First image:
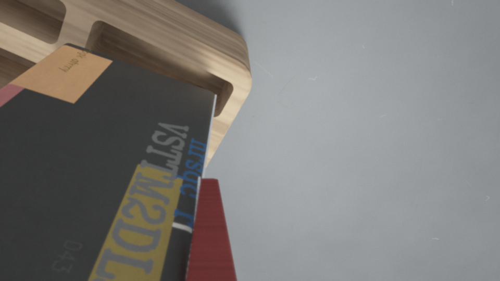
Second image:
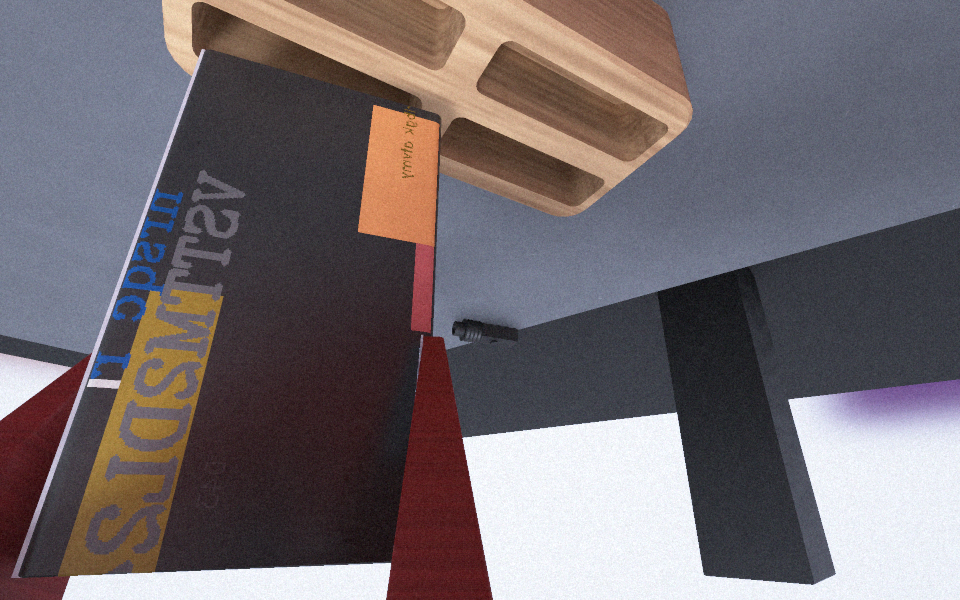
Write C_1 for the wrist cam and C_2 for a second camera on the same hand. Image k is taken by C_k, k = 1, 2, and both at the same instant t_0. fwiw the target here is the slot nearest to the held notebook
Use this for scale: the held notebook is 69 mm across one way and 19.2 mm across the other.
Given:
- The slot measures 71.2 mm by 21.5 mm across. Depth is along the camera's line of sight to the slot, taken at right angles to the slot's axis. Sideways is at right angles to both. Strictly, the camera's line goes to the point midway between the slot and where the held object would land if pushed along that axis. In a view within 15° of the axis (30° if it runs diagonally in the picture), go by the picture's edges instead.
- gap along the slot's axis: 14.3 mm
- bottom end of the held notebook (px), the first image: (138, 87)
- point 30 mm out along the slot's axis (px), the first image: (150, 98)
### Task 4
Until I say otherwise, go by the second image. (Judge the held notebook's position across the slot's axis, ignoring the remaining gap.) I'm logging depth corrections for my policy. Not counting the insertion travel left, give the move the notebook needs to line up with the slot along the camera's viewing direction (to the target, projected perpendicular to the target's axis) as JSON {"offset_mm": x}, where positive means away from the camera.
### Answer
{"offset_mm": 5.0}
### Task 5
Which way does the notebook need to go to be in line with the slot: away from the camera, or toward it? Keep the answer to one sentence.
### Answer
It needs to go away from the camera.
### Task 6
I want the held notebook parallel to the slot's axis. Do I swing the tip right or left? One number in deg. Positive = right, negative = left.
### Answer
2.3
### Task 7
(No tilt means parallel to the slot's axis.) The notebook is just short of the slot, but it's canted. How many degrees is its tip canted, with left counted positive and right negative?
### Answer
+2.3°
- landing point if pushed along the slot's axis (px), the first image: (144, 75)
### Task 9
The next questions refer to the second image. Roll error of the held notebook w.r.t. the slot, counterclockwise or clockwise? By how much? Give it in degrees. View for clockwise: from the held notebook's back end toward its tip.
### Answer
counterclockwise, 7.6 degrees
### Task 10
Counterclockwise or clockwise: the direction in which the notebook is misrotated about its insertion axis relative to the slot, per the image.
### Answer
counterclockwise
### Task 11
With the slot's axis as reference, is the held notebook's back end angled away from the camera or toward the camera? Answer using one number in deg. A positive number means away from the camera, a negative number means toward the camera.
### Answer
0.7
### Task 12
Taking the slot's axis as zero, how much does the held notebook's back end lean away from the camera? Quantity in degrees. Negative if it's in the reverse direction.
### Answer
0.7
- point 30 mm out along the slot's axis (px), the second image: (295, 147)
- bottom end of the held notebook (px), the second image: (329, 107)
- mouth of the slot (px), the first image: (160, 72)
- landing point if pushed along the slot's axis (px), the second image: (337, 76)
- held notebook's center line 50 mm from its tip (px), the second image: (305, 244)
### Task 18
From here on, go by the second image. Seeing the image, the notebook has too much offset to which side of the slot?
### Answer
The right
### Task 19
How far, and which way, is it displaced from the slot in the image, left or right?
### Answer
6.5 mm right
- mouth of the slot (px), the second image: (313, 79)
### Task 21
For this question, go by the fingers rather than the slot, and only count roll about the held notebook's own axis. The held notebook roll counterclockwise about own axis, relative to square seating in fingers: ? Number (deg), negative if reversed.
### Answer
-20.1
